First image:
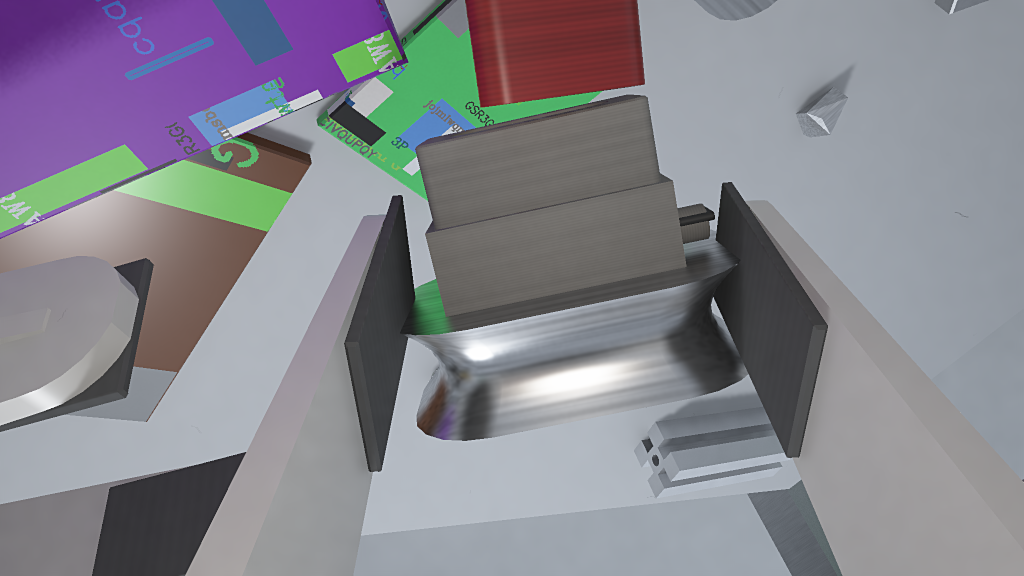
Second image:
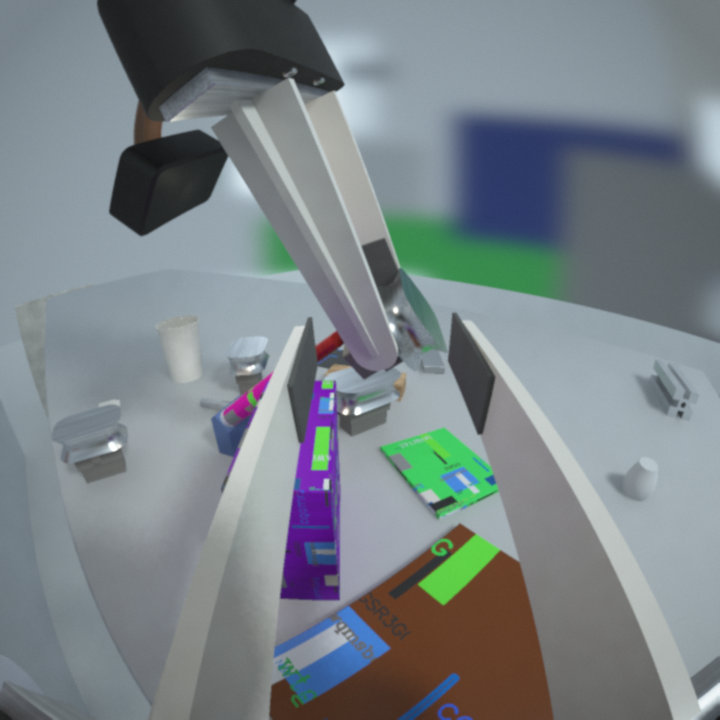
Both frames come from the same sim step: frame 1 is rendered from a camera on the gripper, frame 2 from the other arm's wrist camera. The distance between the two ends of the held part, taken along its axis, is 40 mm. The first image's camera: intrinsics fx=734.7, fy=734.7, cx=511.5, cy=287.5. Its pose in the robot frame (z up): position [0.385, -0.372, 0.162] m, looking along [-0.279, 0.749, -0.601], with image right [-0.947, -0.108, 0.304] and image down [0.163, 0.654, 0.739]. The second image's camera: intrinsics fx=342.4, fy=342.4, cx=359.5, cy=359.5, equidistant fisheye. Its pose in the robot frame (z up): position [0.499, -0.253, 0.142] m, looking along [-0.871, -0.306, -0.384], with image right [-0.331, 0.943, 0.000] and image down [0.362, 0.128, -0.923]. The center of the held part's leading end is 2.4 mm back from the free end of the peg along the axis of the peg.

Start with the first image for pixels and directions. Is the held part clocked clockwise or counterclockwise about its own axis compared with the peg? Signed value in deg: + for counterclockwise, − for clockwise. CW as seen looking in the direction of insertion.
16.6
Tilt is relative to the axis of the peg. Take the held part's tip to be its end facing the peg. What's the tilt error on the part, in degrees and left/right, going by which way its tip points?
4.2° left
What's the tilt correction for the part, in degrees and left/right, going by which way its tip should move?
4.2° right
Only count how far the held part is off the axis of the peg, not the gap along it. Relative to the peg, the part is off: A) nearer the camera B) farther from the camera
B
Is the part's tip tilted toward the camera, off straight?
Yes.
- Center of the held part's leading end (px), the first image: (528, 118)
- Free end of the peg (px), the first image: (564, 95)
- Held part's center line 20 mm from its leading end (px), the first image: (555, 249)
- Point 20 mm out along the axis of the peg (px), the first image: (581, 242)
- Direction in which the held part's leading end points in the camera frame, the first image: [-0.21, -0.94, -0.26]
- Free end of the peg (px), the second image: (341, 336)
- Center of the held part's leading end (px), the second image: (355, 350)
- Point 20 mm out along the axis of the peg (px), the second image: (372, 314)
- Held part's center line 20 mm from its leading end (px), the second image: (387, 329)
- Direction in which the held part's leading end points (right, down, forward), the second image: [-0.78, 0.50, 0.37]
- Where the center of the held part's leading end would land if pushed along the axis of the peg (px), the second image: (351, 353)
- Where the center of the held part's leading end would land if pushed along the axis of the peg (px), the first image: (526, 102)
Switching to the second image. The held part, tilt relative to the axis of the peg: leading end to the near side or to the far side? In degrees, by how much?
4.7° to the near side
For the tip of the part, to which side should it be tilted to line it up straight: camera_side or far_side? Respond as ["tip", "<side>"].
["tip", "far_side"]
